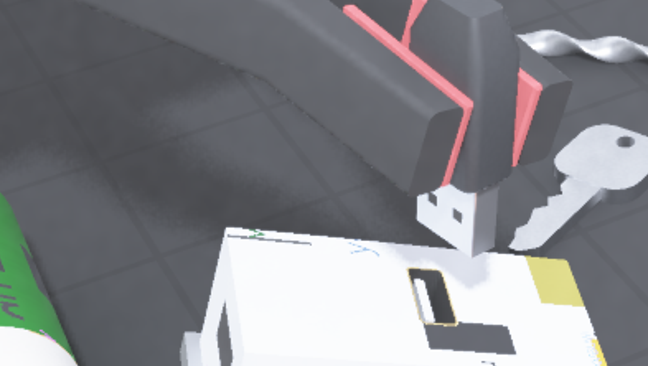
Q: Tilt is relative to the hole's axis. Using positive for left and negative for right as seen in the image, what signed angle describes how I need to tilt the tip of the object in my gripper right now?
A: 12°

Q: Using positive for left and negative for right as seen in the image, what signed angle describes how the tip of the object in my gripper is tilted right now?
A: -12°

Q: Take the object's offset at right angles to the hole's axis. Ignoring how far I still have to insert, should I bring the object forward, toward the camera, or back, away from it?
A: I should bring it back.

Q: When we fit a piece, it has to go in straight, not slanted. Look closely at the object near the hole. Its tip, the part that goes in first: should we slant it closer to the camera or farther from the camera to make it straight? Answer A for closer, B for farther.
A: A

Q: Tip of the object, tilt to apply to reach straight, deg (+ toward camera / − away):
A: 4°

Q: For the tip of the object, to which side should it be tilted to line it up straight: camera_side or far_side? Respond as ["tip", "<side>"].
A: ["tip", "camera_side"]

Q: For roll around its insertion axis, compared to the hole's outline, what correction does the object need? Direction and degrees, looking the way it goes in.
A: Clockwise 31°

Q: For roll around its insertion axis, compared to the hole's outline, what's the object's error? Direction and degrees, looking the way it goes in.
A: Counterclockwise 31°
